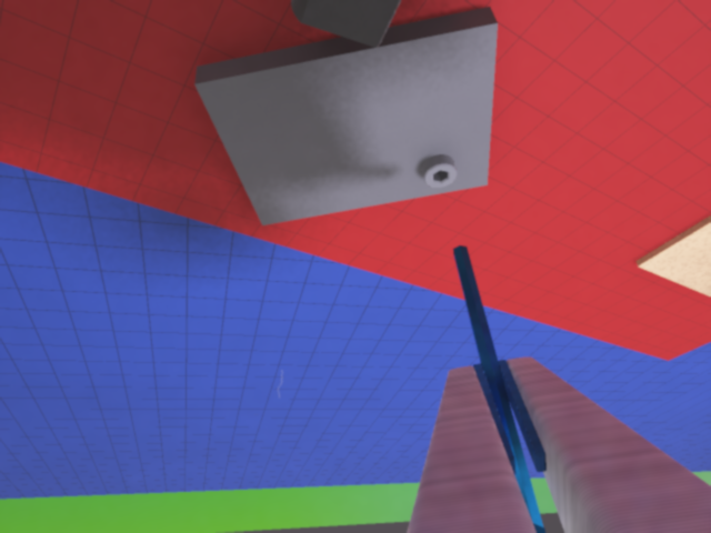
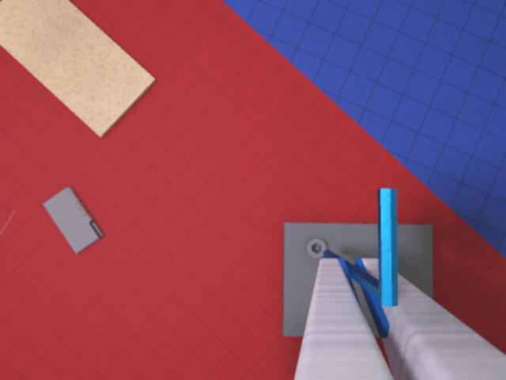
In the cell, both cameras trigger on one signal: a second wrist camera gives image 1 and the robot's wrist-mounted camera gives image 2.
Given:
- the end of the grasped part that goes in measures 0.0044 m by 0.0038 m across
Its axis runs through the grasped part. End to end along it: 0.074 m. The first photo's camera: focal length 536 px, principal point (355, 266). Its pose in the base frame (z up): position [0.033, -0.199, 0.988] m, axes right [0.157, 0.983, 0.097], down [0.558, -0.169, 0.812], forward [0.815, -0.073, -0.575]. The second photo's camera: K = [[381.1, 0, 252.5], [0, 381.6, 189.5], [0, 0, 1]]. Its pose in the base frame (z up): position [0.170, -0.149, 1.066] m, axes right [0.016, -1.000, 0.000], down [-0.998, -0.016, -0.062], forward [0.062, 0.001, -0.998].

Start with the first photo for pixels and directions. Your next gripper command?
It's lined up and straight, so push it straight in.
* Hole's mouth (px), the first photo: (440, 177)
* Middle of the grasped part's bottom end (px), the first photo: (459, 249)
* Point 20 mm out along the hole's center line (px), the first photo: (454, 228)
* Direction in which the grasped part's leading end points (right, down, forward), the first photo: [-0.09, -0.80, 0.60]
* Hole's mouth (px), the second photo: (316, 248)
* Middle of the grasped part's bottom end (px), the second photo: (327, 254)
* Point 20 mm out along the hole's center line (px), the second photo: (324, 252)
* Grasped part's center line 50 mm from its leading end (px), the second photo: (361, 277)
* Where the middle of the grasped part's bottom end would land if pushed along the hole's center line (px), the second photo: (316, 248)
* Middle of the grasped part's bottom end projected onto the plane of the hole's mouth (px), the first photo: (440, 177)
